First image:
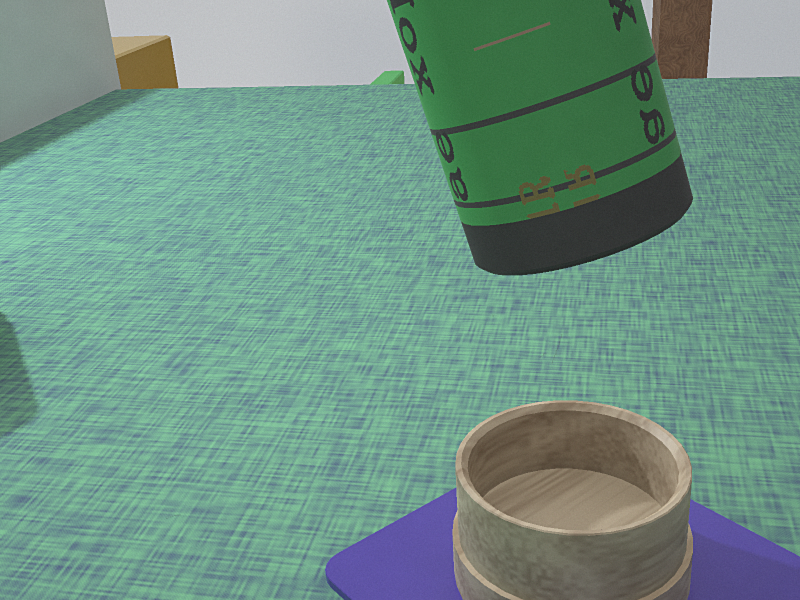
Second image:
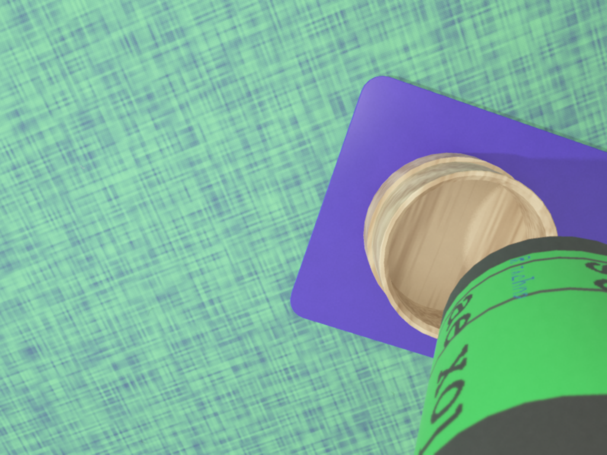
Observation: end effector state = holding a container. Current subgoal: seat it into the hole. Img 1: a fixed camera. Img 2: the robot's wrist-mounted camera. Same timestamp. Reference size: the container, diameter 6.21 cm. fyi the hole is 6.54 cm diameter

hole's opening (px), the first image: (571, 459)
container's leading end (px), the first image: (582, 234)
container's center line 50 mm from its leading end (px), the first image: (530, 60)
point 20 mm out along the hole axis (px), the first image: (572, 405)
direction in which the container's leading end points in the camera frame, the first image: [0.33, 0.91, 0.25]
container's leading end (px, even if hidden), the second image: (555, 342)
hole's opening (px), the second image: (469, 260)
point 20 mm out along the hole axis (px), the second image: (484, 276)
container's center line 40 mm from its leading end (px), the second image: (574, 425)
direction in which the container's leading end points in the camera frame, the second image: [0.31, -0.25, 0.92]
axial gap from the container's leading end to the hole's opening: 76.1 mm
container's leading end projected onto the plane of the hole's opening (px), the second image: (474, 259)
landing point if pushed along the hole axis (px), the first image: (577, 461)
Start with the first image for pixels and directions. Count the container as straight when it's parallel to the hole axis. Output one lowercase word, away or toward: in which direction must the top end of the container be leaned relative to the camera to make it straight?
toward
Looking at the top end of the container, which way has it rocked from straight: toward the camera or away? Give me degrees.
Away from the camera, 5.9°
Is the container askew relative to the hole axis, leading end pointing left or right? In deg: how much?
right, 16.9°
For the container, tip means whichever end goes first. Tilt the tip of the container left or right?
Left
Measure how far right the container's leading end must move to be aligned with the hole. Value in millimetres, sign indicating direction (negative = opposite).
-2.1
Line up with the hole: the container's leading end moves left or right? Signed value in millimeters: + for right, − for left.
-2.1
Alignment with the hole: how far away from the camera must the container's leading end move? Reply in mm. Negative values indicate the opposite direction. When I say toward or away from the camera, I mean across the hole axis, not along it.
0.7
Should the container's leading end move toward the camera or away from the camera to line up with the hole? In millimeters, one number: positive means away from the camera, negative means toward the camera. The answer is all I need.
0.7
